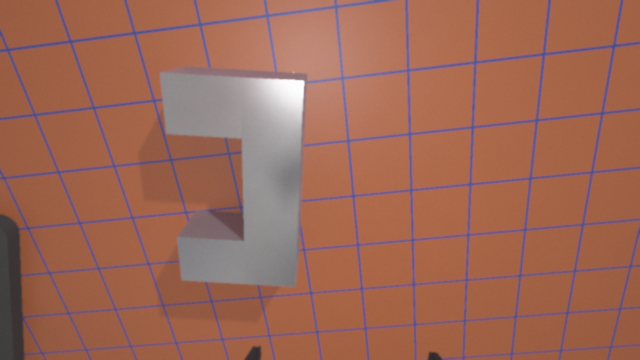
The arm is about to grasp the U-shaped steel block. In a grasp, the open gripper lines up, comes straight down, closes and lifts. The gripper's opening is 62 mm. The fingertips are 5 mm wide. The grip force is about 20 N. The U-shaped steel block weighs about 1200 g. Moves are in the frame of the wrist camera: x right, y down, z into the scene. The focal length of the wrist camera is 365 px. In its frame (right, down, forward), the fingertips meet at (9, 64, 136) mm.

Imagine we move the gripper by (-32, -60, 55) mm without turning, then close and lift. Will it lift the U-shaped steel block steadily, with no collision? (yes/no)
yes

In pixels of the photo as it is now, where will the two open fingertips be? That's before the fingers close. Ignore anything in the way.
(216, 186) and (334, 189)

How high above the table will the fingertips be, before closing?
21 mm

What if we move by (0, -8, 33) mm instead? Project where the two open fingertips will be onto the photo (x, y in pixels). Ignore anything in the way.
(272, 299) and (407, 303)

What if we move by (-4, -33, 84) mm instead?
(276, 229) and (379, 233)

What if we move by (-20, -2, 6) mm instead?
(212, 338) and (372, 343)

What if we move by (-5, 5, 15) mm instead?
(254, 346) and (404, 351)

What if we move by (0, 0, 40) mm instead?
(274, 311) and (403, 315)

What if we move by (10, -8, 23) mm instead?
(293, 306) and (435, 311)
